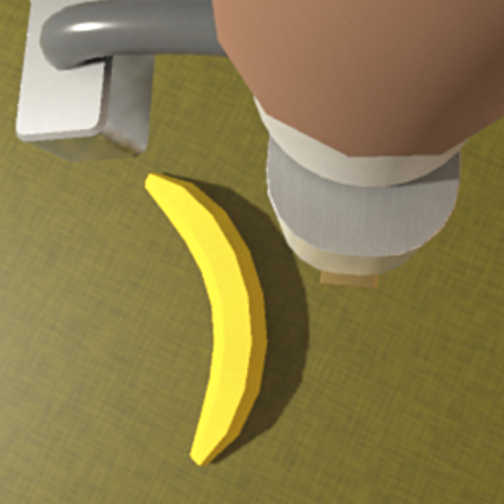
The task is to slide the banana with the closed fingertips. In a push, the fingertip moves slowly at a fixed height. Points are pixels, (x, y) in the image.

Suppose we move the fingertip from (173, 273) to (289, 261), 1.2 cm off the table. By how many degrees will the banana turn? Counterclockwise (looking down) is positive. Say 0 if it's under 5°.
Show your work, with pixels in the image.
In the image, it goes mostly right.
The center of mass is at (221, 303).
The push's line passes above the center of mass.
Pushing right, above the center of mass, turns it clockwise.
Answer: -41
